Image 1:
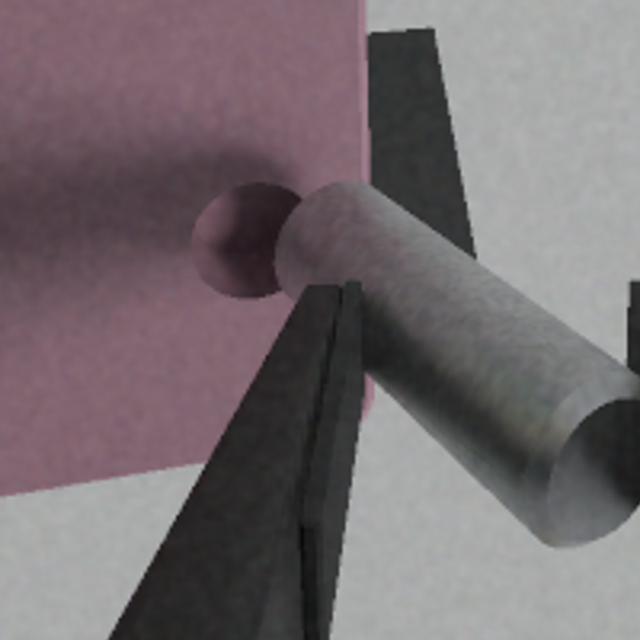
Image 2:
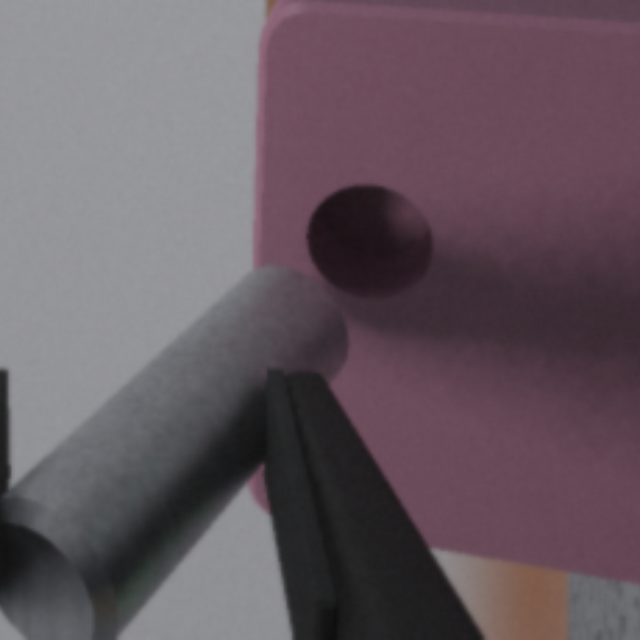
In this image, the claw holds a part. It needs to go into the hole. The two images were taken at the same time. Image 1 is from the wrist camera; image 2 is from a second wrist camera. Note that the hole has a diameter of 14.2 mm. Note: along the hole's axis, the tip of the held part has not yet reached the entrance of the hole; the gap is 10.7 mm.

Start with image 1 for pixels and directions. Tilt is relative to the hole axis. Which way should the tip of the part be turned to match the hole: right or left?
Right

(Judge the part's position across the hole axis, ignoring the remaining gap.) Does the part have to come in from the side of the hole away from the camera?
No

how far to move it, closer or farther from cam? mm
farther, 3.6 mm

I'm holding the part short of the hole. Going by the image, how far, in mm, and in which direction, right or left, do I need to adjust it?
7.8 mm, left

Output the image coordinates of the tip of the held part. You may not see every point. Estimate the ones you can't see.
(329, 240)

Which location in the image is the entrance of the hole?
(254, 241)

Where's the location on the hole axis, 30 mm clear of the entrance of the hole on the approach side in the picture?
(282, 403)

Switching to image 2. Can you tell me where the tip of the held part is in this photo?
(294, 320)

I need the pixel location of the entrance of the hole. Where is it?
(369, 242)

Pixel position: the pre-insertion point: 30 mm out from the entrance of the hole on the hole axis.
(348, 393)

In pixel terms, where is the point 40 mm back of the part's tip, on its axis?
(73, 549)

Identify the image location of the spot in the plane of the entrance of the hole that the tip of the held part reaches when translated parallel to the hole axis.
(305, 272)

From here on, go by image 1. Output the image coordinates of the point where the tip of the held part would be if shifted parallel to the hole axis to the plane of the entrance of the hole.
(316, 194)

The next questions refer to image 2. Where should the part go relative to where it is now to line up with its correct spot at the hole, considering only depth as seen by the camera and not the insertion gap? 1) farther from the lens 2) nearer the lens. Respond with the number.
2
